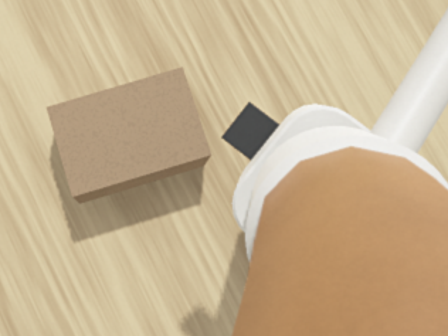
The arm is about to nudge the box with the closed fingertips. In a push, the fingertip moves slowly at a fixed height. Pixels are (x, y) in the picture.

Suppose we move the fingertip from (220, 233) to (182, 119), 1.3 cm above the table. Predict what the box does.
It slides, and turns counterclockwise by about 35° (seen from above).
